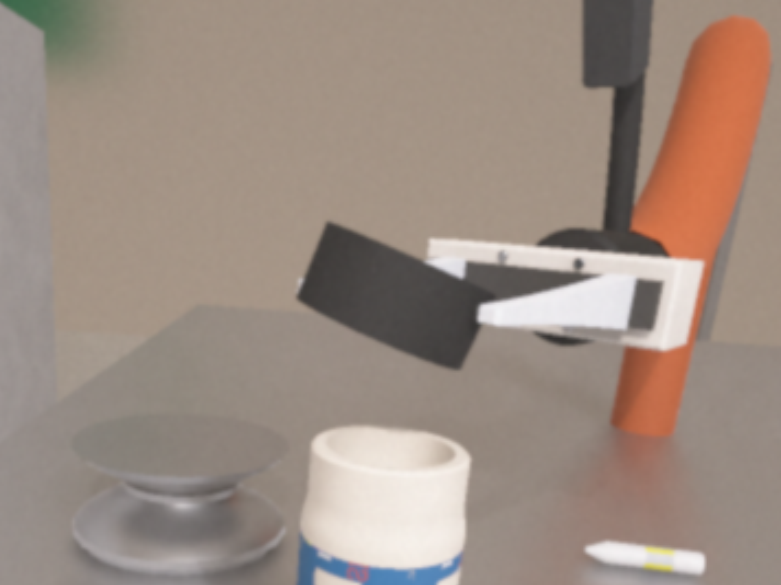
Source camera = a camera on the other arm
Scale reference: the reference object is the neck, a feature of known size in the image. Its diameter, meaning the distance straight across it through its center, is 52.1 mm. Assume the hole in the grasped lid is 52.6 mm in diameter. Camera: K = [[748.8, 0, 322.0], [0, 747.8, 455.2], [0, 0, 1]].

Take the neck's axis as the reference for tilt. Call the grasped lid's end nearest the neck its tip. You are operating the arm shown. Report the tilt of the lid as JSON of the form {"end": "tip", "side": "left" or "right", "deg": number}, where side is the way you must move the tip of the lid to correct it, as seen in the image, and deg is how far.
{"end": "tip", "side": "right", "deg": 19}

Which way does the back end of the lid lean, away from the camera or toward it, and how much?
Away from the camera, 4 degrees.

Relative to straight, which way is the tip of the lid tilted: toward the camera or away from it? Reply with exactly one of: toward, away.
toward

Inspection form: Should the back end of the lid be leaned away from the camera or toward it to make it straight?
The back end should be leaned 4° toward the camera.

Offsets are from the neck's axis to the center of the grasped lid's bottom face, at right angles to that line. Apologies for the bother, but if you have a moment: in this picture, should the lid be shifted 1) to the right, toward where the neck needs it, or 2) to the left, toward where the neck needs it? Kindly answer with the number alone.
1

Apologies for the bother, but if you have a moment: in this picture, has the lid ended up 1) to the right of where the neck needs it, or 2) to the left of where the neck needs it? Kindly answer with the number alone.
2
